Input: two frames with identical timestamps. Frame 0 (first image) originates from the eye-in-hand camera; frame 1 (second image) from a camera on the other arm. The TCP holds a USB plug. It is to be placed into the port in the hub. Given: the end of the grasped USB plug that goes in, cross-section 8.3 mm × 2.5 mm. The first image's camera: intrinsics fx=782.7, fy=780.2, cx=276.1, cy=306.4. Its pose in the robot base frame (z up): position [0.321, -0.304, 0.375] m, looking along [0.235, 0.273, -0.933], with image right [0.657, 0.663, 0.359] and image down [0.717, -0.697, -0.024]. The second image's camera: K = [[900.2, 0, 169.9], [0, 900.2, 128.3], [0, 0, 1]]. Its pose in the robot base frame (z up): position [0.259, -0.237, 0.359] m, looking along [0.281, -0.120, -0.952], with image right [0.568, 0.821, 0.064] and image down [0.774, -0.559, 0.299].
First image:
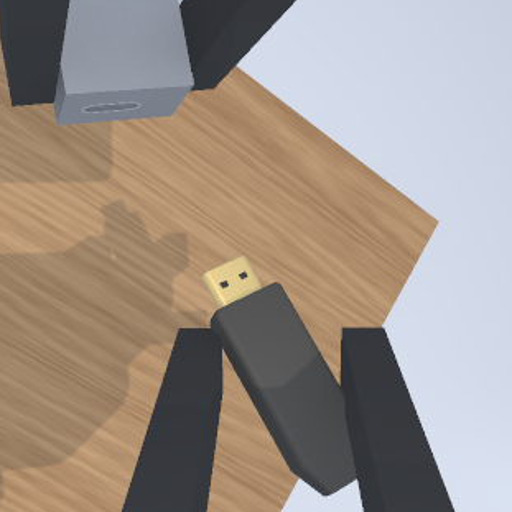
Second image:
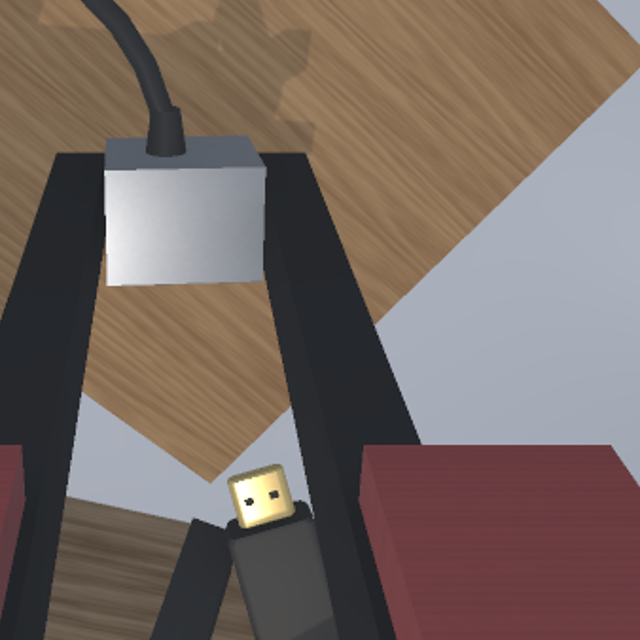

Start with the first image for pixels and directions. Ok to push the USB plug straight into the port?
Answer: No. Tilt the USB plug's tail end 18° to the left and 11° away from the viewer, pivoting on its tip. Shift the USB plug 13.3 mm to the left and 3.7 mm away from the viewer. Then slide it straight in.
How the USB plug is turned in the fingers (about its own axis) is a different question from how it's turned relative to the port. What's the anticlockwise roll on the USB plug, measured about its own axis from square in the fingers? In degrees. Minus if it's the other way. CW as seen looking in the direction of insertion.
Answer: -16
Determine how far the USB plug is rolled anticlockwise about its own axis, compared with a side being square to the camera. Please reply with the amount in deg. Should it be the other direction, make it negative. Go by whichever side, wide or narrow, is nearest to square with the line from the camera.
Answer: -19
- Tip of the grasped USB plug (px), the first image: (222,265)
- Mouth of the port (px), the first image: (111,107)
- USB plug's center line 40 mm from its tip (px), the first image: (345,480)
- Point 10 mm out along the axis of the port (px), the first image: (122,165)
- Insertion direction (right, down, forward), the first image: [-0.19, -0.98, 0.02]
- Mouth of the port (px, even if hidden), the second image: (166,260)
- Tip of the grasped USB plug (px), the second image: (254,472)
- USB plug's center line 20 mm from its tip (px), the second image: (292,606)
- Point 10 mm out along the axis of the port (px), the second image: (167,324)
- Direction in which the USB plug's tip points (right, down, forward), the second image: [-0.27, -0.96, 0.00]
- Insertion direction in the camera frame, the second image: [-0.01, -0.97, -0.24]
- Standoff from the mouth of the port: 30.0 mm
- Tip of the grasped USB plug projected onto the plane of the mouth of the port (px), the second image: (258,277)
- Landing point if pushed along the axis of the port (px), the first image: (189,88)
